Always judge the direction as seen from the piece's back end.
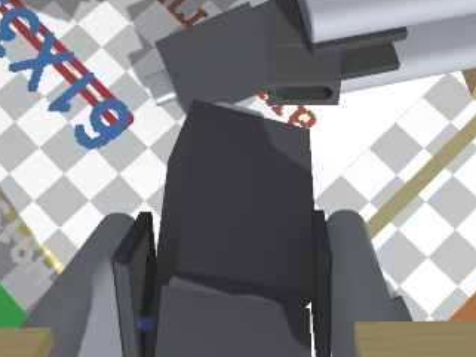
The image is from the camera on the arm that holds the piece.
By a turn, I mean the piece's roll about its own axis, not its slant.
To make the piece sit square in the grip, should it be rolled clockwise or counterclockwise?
counterclockwise
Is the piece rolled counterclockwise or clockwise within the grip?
clockwise
